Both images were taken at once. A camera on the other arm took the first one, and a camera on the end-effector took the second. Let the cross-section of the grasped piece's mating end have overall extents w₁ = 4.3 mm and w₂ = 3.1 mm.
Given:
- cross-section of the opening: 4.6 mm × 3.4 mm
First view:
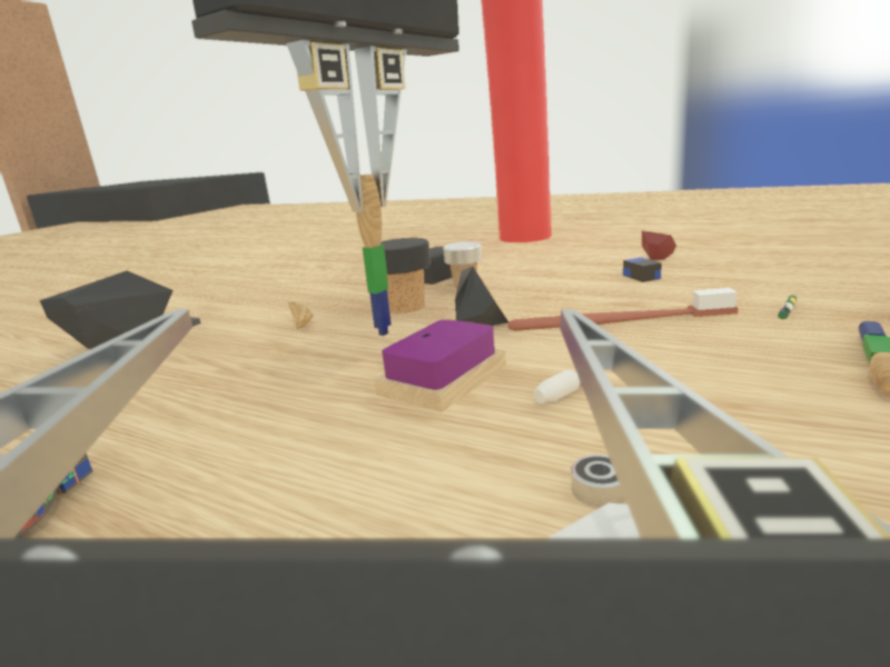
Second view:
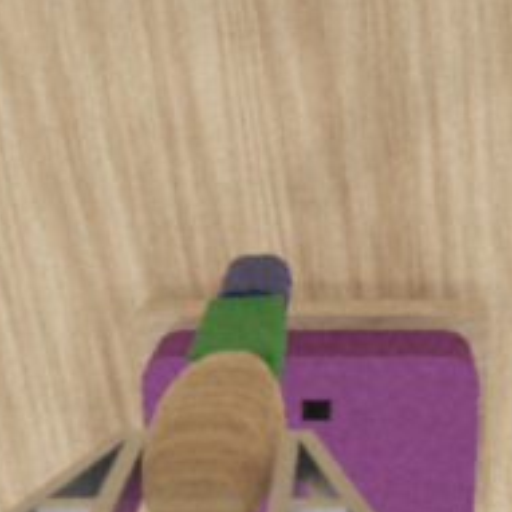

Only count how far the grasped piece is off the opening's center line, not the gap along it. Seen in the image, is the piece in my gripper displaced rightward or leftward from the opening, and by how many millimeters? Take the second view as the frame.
Leftward, 11.9 mm
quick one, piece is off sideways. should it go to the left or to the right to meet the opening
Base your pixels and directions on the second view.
to the right
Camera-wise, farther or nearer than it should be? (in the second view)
Nearer
